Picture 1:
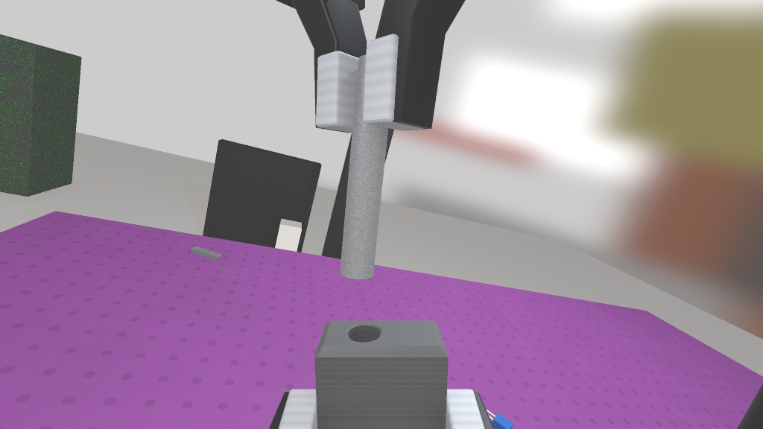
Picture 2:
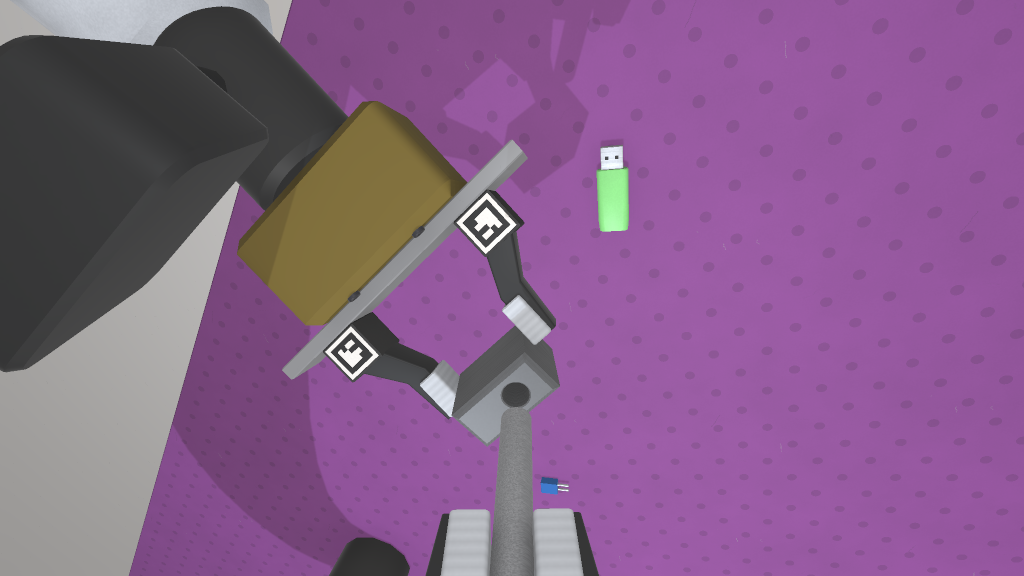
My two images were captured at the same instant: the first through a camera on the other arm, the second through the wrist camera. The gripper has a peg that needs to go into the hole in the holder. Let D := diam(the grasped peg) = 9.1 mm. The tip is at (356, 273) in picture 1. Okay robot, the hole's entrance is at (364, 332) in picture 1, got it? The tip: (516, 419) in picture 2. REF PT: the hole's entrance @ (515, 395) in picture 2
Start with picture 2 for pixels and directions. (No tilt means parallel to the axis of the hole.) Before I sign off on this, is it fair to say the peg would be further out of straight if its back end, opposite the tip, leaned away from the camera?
Yes

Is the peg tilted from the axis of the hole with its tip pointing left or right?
Right

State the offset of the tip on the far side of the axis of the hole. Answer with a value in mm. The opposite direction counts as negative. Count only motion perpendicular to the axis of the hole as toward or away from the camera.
-2.7
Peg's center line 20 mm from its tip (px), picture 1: (363, 200)
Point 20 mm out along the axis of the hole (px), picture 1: (363, 265)
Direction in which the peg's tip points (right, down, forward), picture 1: [-0.10, 0.99, 0.13]
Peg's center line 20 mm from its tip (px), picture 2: (514, 470)
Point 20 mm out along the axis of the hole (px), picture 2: (516, 430)
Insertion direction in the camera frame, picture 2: [-0.01, -0.30, 0.95]
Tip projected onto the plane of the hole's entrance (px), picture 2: (515, 388)
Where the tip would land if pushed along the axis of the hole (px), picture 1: (357, 336)
